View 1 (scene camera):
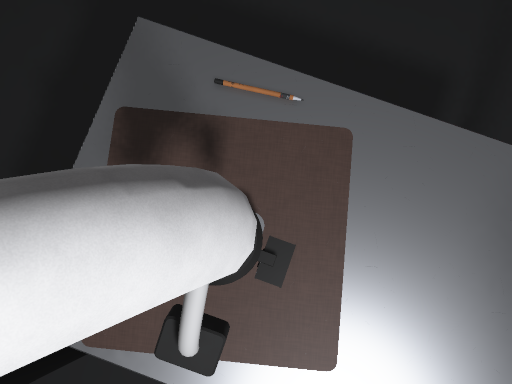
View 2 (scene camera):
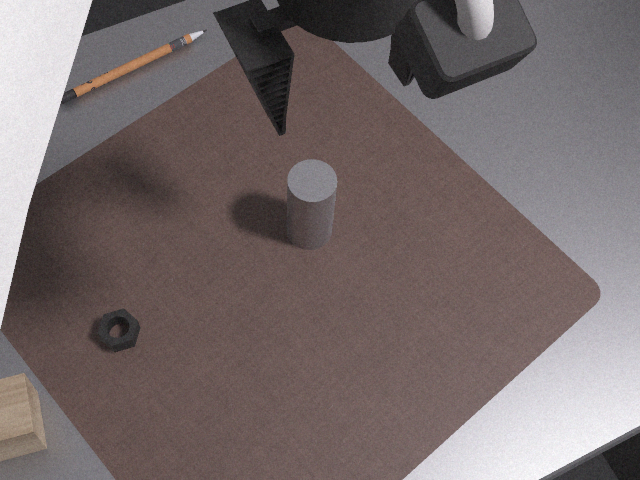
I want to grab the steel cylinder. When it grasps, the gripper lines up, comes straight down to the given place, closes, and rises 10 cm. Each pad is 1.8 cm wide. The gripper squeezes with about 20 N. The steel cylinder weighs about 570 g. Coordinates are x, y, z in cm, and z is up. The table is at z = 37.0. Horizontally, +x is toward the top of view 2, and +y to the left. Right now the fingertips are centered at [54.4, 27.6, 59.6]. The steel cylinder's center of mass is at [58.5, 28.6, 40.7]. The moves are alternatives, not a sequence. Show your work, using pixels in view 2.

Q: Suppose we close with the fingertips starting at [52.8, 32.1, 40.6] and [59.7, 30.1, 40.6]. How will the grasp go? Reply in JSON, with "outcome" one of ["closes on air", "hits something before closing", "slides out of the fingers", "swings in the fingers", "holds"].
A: Open fingertips: [260, 274] and [290, 191]
Their height above the table: 3.6 cm
Way in: a finger hits the steel cylinder at [302, 167].
Answer: {"outcome": "hits something before closing"}

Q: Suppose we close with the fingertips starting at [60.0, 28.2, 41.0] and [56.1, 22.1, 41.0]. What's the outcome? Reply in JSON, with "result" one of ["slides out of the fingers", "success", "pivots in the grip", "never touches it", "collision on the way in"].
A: Open fingertips: [315, 187] and [398, 234]
Their height above the table: 4.0 cm
Way in: a finger hits the steel cylinder at [310, 171].
Answer: {"result": "collision on the way in"}
